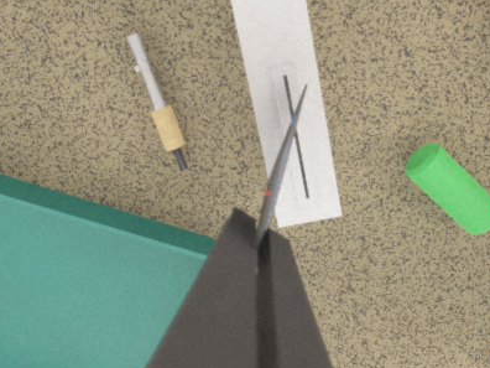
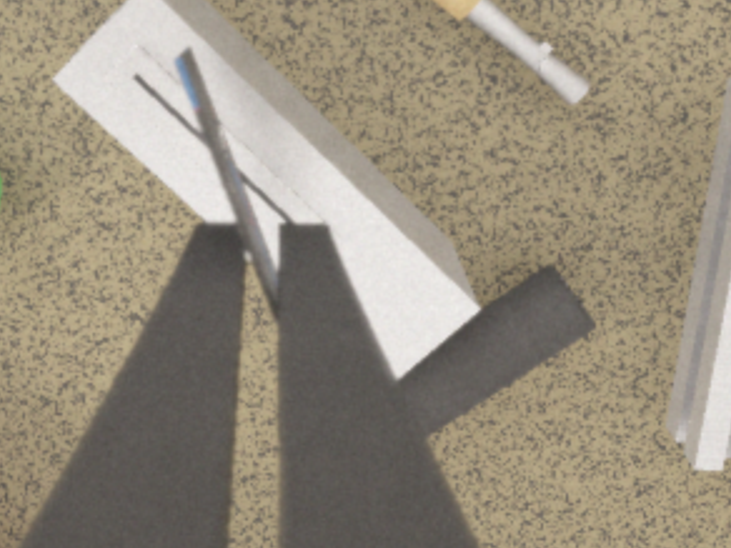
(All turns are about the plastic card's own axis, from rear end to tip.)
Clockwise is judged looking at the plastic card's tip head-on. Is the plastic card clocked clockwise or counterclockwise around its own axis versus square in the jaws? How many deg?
clockwise, 21°

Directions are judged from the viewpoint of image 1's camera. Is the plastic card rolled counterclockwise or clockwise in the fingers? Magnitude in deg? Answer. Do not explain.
counterclockwise, 21°

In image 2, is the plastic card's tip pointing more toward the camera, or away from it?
away

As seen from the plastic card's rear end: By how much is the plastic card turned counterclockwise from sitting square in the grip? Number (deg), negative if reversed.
21
